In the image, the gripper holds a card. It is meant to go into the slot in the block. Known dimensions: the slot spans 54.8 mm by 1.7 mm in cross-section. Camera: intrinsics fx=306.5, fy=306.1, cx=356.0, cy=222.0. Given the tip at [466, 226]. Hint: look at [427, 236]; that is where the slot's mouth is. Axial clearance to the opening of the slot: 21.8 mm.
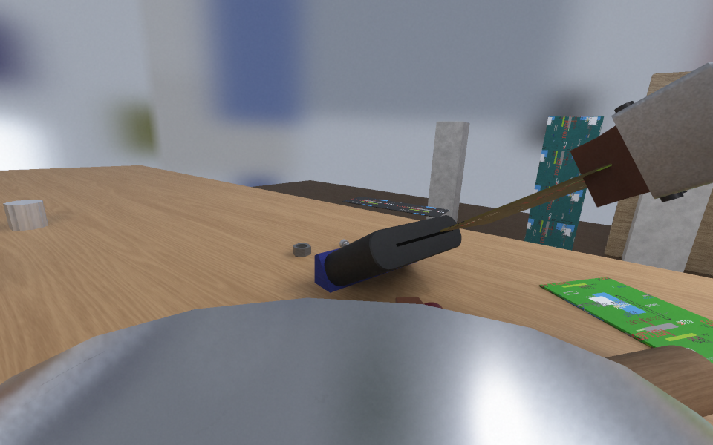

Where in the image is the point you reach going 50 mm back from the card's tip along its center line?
[566, 189]
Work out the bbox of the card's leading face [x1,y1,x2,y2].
[441, 222, 486, 231]
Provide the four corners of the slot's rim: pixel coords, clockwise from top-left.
[396, 243], [451, 228], [452, 230], [397, 246]
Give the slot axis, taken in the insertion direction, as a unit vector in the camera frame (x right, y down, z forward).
[-0.58, 0.33, 0.75]
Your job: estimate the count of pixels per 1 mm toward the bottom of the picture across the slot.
1.7
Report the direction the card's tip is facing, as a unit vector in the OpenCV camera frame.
[-0.63, 0.34, 0.70]
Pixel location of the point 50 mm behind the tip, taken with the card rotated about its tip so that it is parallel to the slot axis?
[564, 190]
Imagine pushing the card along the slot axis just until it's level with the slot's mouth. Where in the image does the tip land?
[436, 238]
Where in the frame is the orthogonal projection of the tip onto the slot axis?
[457, 224]
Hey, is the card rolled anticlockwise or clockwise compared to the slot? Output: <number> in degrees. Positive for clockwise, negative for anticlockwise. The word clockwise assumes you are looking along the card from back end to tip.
3
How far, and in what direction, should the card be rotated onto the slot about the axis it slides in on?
3 degrees counterclockwise
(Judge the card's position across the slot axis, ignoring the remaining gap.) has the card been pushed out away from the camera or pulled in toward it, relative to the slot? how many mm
pushed out away from the camera, 7 mm
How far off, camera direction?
7 mm too far from the camera.
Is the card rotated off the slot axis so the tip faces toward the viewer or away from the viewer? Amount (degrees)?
Toward, 4°
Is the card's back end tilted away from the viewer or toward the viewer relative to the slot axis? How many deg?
Away, 4°
